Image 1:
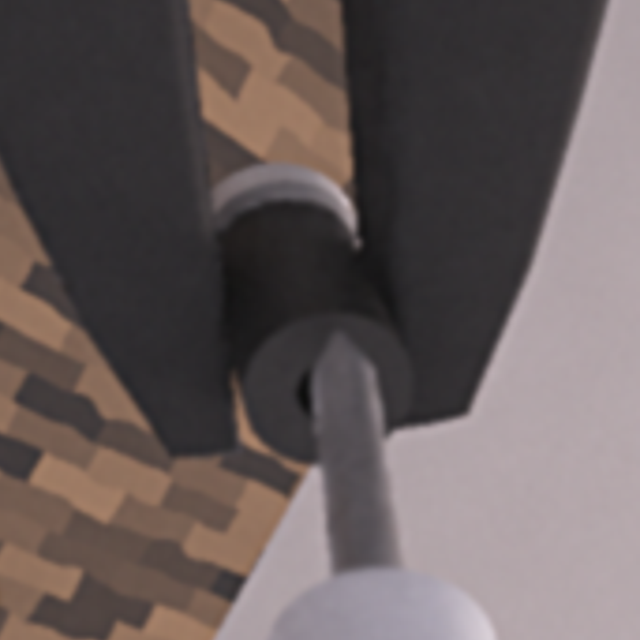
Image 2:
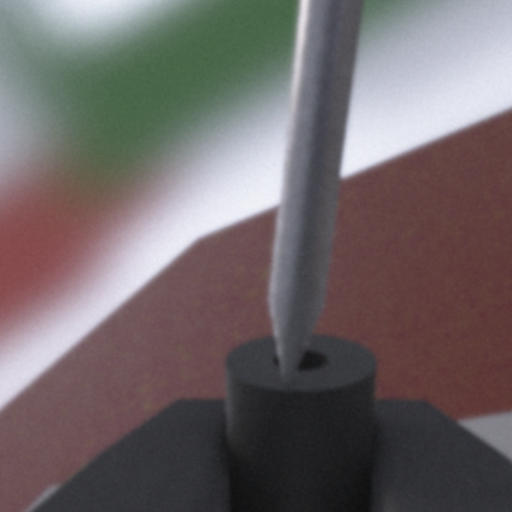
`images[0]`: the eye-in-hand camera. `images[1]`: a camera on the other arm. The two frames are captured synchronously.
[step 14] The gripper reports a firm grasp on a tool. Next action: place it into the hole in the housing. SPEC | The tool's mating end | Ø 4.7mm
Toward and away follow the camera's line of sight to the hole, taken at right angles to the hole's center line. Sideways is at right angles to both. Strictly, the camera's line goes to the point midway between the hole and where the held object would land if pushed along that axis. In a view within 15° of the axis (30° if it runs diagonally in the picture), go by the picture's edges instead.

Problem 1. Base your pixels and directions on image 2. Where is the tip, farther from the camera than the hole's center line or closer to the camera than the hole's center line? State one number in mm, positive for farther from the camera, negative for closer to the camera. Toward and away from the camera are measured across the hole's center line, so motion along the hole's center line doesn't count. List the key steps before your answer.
Image 2: tip at (287, 380), hole at (300, 359)
Image 1: tip at (337, 333), hole at (327, 391)
Let g be the gap along the axis, d the offset away from image 2's camera, and s the offset to the right in image 2
s ≈ -1.2 mm
In image 2 it looks -1.8 mm out along the axis: 0.93 g + 0.38 d = -1.8
In image 1 it looks -4.1 mm out along the axis: 0.48 g + 0.86 d - 0.2 s = -4.1
Solving: g = 0.2 mm, d = -5.1 mm
Answer: -5.1

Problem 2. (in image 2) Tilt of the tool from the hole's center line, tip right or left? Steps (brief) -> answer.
Tip at (287, 380)
20 mm back along its center line: (315, 142)
If it were straight, that would be at (286, 143)
The difference has a component of 29.4 px right
At about 12.86 px/mm, that's 29.4 / 12.86 = 2.3 mm
Its back end leans asin(2.3 / 20) = 7° that way, so its tip points left
Answer: left

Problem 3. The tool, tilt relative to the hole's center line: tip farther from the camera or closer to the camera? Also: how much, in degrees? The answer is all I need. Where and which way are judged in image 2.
closer, 4 degrees
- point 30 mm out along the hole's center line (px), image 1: (406, 602)
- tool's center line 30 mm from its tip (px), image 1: (367, 566)
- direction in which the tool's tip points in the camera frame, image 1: [0.08, -0.54, 0.84]
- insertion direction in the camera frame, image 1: [-0.02, -0.47, 0.88]
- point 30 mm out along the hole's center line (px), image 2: (301, 1)
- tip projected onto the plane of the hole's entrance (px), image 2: (287, 382)
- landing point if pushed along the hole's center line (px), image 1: (337, 332)

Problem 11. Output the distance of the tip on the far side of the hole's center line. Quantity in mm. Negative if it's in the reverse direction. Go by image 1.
-4.7
